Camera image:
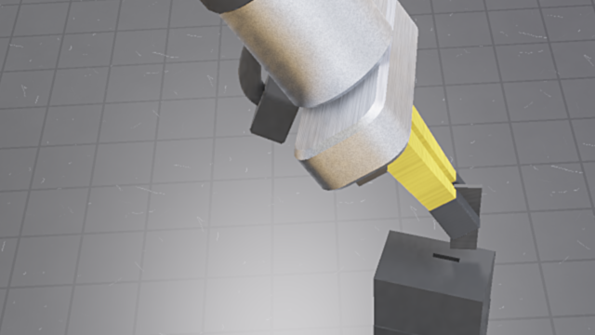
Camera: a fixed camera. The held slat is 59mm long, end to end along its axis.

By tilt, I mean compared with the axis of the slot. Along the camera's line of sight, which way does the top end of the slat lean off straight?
Toward the camera
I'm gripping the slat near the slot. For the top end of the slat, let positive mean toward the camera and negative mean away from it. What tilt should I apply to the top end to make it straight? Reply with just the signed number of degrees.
-2
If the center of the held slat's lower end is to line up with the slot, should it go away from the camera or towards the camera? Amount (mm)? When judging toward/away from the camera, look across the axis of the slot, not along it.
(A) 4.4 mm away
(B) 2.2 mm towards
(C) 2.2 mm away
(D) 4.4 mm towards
B
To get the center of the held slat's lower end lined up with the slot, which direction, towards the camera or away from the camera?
towards
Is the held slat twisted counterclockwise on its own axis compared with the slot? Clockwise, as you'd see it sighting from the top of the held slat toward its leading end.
yes
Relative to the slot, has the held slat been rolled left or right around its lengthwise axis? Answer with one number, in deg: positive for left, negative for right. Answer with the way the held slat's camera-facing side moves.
-12
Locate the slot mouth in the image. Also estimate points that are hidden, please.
(446, 257)
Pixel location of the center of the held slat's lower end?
(463, 247)
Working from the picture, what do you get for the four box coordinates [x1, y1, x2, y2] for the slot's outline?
[432, 252, 460, 262]
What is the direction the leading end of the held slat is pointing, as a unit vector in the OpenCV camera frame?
[0.06, 0.65, 0.75]
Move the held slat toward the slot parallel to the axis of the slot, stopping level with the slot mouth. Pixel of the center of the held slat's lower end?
(462, 256)
